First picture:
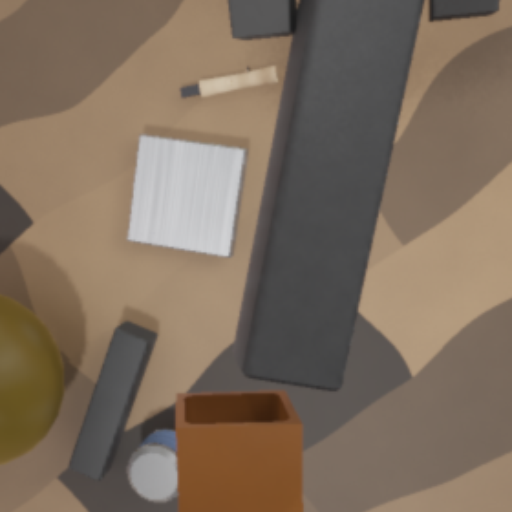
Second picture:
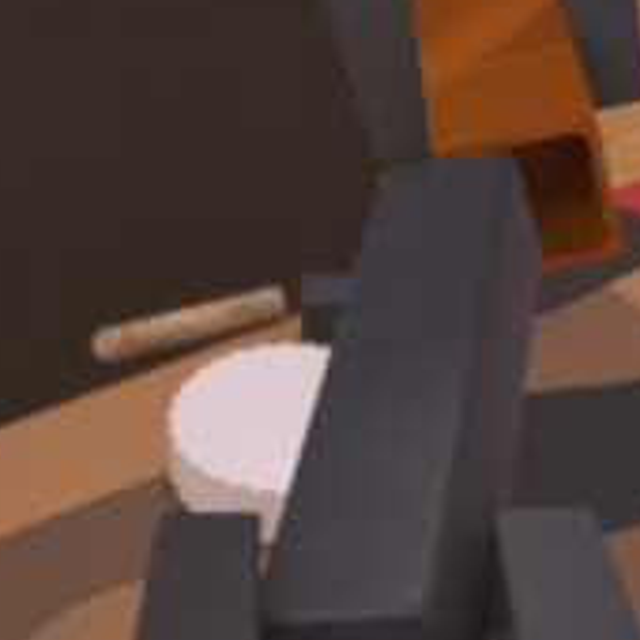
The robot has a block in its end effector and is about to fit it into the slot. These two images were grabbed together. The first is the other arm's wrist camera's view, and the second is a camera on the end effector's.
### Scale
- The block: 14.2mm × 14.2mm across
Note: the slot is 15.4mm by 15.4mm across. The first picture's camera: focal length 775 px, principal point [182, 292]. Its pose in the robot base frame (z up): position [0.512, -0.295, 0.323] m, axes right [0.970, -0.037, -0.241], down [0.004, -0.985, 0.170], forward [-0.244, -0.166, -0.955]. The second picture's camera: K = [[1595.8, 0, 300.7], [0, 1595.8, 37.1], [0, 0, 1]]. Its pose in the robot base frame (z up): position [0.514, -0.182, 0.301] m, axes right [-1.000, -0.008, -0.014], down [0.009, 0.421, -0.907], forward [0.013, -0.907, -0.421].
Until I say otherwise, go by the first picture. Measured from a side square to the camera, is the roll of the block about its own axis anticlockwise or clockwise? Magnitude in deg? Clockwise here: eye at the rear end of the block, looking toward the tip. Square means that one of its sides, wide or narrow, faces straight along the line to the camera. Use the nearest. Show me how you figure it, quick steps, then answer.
Across its tip, its midline runs from [239, 365] to [326, 379]
Square to the camera, that would run from [239, 363] to [327, 381]
So it's rolled about 13° anticlockwise
Answer: anticlockwise, 13°

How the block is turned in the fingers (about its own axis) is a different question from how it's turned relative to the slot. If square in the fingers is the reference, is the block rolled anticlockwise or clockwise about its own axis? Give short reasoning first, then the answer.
Across its tip, its midline runs from [239, 365] to [326, 379]
Square in the fingers, that would run from [240, 362] to [327, 382]
So it's rolled about 18° anticlockwise
Answer: anticlockwise

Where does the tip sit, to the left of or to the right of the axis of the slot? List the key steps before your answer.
Tip at [283, 372], slot at [234, 407]
Gap along the axis ≈ 6.5 mm
Pushed straight in, it lands at [284, 415]
Its miss has a component of 49.4 px to the right
Scale that way ≈ 6.68 px/mm
Offset = 49.4 / 6.68 = 7.4 mm
Answer: right

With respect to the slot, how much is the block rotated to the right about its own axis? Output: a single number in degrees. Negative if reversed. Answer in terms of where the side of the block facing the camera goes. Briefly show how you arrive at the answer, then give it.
Across its tip, its midline runs from [239, 365] to [326, 379]
Matched to the slot, that would run from [239, 365] to [327, 379]
So it's rolled about 2° to the right
Answer: 2

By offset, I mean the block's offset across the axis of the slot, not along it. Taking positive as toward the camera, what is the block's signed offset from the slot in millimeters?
+4.2 mm

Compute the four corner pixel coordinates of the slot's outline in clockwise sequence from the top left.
[184, 395], [278, 392], [291, 421], [184, 424]

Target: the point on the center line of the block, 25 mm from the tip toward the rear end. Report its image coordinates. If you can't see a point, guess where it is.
[317, 202]

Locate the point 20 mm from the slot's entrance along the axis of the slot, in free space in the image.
[231, 278]

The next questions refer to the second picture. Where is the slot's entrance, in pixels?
[530, 204]

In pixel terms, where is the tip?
[463, 213]

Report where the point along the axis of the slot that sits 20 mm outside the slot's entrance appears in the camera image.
[555, 313]

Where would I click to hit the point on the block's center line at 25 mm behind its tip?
[430, 366]

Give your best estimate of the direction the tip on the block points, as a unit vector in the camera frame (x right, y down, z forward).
[0.21, -0.47, 0.86]

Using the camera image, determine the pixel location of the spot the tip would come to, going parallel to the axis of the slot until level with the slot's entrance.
[458, 180]
